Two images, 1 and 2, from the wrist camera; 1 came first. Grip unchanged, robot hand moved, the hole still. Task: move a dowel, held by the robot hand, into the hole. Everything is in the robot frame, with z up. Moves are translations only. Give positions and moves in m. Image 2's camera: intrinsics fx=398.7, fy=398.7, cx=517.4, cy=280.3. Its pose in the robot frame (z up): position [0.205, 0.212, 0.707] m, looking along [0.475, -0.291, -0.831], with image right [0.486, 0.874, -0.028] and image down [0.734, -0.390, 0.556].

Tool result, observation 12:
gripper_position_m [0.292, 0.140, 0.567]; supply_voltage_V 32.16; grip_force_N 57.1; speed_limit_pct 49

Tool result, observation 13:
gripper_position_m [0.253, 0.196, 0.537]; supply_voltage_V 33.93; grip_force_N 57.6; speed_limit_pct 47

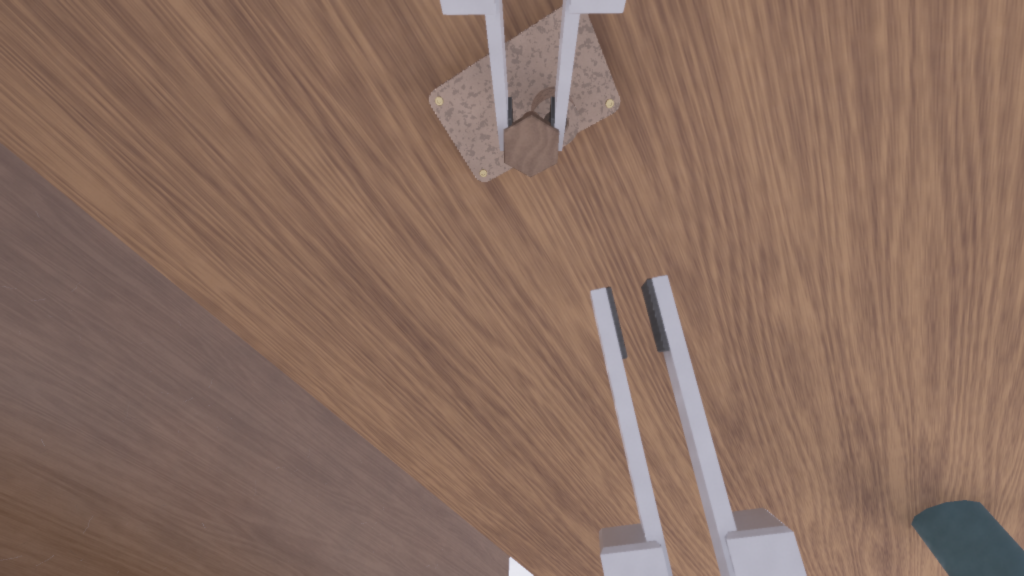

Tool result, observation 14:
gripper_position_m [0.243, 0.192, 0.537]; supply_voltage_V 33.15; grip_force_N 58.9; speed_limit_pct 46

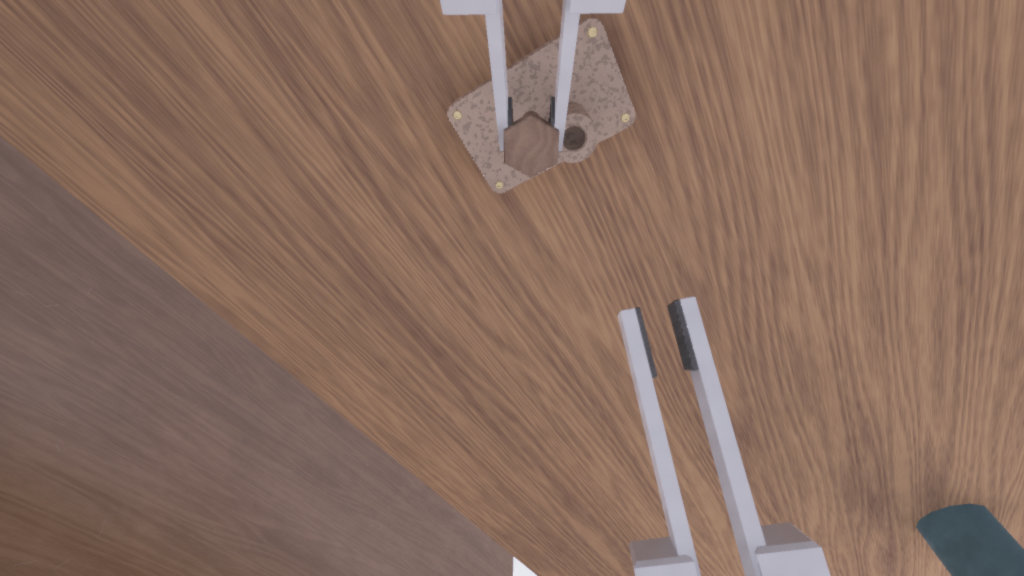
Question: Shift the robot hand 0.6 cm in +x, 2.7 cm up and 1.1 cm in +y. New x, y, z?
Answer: [0.249, 0.203, 0.564]
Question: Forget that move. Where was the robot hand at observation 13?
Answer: [0.253, 0.196, 0.537]
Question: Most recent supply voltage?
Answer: 33.15 V
